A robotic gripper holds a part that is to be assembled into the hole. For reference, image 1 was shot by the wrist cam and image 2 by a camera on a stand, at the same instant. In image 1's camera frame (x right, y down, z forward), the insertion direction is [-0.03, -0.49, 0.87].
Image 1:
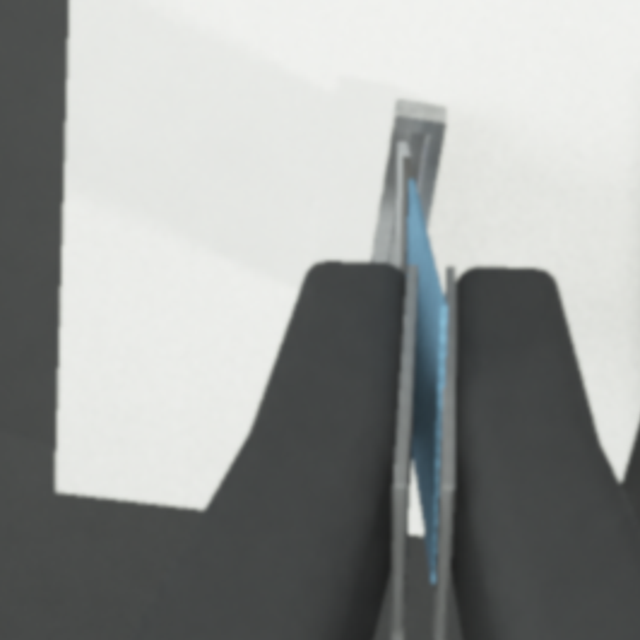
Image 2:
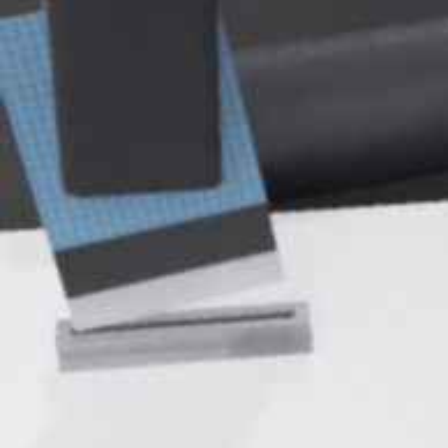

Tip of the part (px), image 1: [400, 256]
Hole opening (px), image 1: [399, 245]
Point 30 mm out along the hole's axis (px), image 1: [387, 429]
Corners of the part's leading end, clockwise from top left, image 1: [398, 145], [406, 144], [402, 360], [394, 360]
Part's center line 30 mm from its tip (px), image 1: [431, 410]
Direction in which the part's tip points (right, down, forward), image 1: [-0.14, -0.39, 0.91]
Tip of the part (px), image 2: [181, 305]
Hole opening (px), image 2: [183, 321]
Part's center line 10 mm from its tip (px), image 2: [159, 225]
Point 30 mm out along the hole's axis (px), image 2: [149, 80]
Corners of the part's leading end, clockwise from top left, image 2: [77, 328], [283, 279], [284, 282], [78, 331]
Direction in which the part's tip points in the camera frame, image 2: [0.11, 0.84, 0.53]
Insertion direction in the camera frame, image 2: [-0.03, 0.80, 0.59]
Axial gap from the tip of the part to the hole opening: 2.1 mm
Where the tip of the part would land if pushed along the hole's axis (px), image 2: [183, 320]
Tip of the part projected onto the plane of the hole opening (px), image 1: [401, 246]
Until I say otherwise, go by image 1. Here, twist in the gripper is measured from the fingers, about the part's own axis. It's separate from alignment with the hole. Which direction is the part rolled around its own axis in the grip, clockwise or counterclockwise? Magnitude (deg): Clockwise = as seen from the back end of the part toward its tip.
0°
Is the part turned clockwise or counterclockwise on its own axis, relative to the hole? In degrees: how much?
Counterclockwise, 7°
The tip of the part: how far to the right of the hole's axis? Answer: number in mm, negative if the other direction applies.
0.1
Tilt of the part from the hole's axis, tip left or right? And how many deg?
Left, 6°
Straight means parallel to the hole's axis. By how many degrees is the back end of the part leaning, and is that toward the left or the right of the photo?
6°, toward the right.
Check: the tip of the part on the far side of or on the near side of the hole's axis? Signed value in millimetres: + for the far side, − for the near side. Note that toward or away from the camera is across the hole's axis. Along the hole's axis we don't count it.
0.0
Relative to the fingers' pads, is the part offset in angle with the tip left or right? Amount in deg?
Left, 7°
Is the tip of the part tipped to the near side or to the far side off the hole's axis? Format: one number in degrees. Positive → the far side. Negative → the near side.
7
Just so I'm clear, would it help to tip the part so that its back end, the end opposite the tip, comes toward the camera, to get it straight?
No
